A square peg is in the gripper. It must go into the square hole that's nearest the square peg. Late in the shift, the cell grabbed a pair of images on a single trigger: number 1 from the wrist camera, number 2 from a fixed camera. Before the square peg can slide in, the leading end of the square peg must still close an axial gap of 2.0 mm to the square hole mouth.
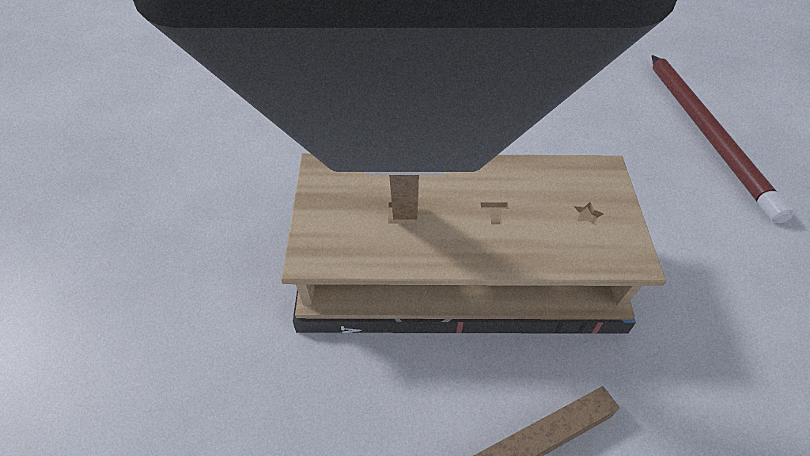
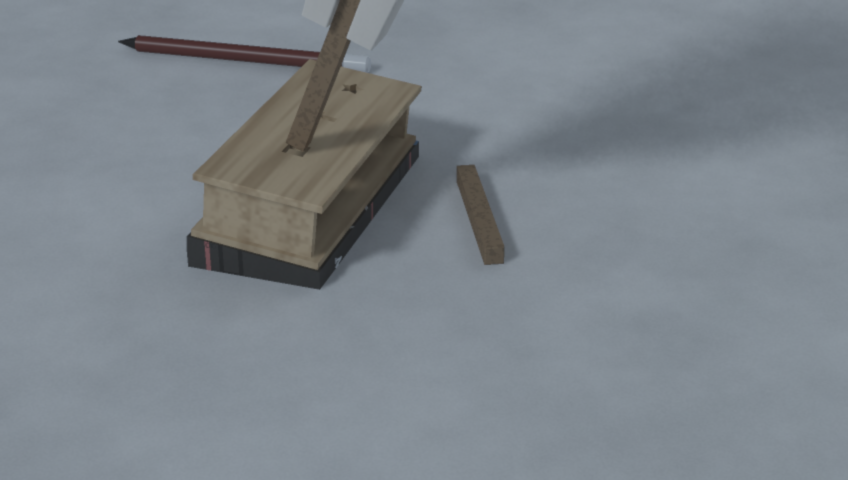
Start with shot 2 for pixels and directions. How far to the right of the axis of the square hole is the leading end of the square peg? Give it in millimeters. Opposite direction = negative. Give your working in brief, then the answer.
Tip at (297, 143), square hole at (296, 149)
Gap along the axis ≈ 2.0 mm
Pushed straight in, it lands at (297, 148)
Its miss has a component of 1.1 px right
Scale that way ≈ 2.82 px/mm
Offset = 1.1 / 2.82 = 0.4 mm
=> +0.4

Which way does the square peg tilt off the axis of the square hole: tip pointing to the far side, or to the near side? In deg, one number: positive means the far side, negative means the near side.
+7

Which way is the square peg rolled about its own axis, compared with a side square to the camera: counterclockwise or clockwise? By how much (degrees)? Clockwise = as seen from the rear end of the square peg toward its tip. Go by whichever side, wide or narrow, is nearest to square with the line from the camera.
12° clockwise

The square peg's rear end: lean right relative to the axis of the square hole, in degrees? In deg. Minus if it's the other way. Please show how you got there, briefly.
Tip at (297, 143)
50 mm back along its center line: (342, 28)
If it were straight, that would be at (306, 13)
The difference has a component of 36.8 px right
At about 2.97 px/mm, that's 36.8 / 2.97 = 12.4 mm
Its rear end leans asin(12.4 / 50) = 14° that way, so its tip points left
=> +14

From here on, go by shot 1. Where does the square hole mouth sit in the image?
(402, 212)

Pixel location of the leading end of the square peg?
(405, 208)

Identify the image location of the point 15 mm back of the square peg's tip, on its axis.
(404, 188)

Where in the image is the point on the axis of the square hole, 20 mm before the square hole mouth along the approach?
(402, 168)

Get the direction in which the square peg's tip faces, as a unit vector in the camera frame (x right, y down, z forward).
[0.01, 0.33, 0.94]

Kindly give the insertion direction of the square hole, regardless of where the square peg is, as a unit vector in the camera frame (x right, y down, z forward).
[-0.01, 0.57, 0.82]

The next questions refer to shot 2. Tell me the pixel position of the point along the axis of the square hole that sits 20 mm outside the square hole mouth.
(299, 99)

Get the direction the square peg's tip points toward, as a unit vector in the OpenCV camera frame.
[-0.35, 0.74, 0.57]

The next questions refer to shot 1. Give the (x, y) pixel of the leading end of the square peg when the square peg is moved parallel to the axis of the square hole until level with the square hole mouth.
(405, 212)
